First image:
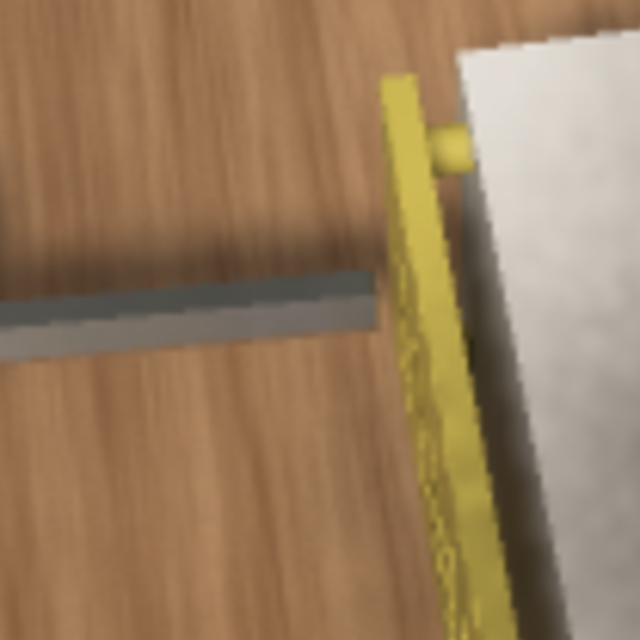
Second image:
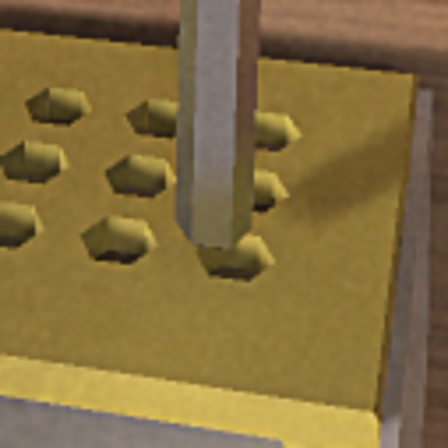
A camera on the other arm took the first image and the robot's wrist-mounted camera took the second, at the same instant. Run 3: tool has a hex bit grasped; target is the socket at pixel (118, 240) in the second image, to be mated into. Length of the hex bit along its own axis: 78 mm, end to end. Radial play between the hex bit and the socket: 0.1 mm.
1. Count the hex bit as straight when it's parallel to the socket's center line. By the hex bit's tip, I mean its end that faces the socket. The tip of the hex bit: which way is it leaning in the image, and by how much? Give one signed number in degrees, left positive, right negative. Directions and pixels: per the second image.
2.0°
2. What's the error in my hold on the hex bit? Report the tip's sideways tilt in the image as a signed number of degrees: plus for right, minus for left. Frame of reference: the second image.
-2.0°
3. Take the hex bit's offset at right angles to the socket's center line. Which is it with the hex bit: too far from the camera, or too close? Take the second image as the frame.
Too close to the camera, 2.2 mm.
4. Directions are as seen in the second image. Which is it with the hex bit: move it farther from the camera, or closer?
Move it farther from the camera, 2.2 mm.
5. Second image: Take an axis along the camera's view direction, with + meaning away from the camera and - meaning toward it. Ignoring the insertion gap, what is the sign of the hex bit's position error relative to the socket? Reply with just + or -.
-
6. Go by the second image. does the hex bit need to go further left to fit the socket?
yes
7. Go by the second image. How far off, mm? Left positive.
-8.1 mm
